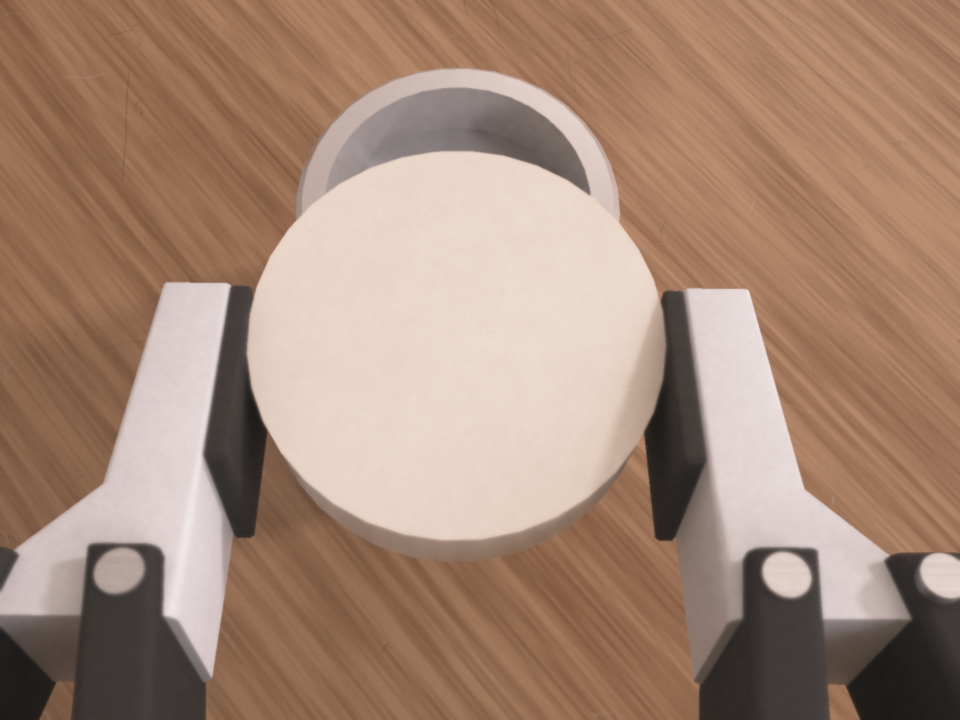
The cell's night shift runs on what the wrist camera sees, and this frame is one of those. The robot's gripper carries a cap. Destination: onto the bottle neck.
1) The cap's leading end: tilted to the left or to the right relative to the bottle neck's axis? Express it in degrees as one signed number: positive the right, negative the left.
0
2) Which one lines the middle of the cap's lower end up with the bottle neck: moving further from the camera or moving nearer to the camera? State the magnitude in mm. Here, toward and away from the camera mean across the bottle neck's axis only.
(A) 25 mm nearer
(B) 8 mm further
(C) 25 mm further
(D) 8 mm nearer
C
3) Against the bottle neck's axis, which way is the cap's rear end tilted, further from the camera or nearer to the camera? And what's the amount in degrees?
0°
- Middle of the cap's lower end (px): (457, 373)
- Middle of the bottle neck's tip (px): (458, 200)
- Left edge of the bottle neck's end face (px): (302, 198)
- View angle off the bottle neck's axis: 29°
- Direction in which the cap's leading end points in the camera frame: [-0.02, 0.35, 0.94]
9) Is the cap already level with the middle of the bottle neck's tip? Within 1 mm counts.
Yes
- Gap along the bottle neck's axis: 0 mm
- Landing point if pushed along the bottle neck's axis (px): (457, 374)
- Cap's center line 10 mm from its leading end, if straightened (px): (457, 344)
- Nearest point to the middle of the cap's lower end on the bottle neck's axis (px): (458, 199)
